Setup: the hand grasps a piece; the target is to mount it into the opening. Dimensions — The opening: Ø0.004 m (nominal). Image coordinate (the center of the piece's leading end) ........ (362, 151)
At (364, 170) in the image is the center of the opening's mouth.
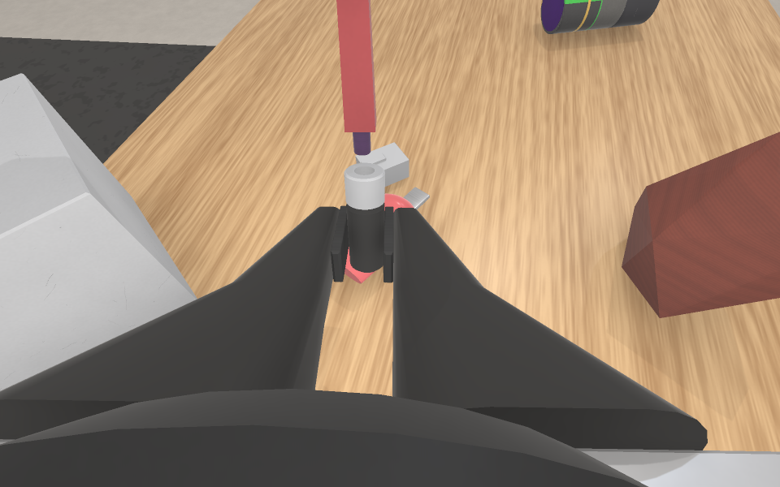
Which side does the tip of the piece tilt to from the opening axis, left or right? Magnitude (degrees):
right, 1.2°

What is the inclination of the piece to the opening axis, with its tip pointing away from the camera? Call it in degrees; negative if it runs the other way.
+4.8

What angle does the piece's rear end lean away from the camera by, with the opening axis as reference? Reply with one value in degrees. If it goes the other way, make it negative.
-4.8

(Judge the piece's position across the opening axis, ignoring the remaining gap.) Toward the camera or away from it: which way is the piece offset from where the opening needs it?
Away

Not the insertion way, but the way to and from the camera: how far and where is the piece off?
5.7 mm too far from the camera
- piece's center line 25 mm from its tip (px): (354, 11)
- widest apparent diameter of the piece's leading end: 17 px
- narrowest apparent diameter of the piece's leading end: 8 px
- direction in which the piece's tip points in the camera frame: [0.01, 0.75, 0.66]
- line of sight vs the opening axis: 64.7°
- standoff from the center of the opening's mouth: 1.5 mm
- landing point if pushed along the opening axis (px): (362, 158)
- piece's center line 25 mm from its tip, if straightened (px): (357, 9)
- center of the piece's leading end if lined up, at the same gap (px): (364, 163)
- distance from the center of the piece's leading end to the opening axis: 5.8 mm
